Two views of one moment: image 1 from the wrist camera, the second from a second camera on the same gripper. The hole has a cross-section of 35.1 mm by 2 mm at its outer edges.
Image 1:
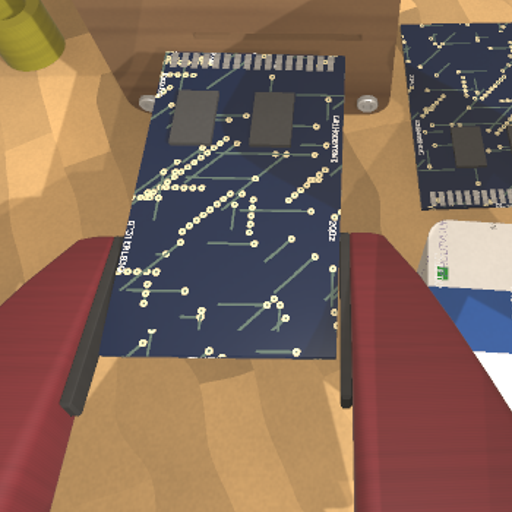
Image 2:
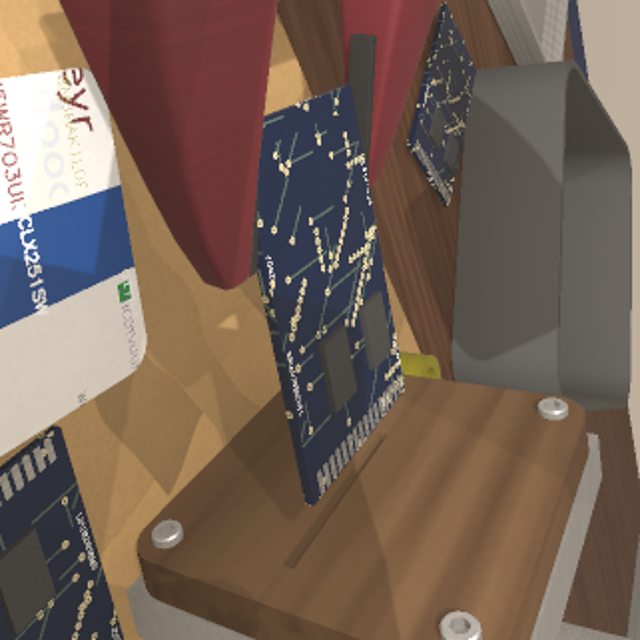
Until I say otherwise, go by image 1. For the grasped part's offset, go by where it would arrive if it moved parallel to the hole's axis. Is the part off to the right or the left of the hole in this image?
The left
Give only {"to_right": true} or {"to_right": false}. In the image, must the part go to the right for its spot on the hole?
{"to_right": true}
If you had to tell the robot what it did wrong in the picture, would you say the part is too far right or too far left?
I'd say it's too far left.
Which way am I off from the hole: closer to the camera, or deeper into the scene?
Closer to the camera.
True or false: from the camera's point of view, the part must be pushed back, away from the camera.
True
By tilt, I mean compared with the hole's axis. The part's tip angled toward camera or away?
toward
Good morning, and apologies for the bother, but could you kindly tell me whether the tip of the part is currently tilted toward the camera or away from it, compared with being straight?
Toward
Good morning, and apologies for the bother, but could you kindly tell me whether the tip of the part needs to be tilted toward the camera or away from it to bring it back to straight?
Away
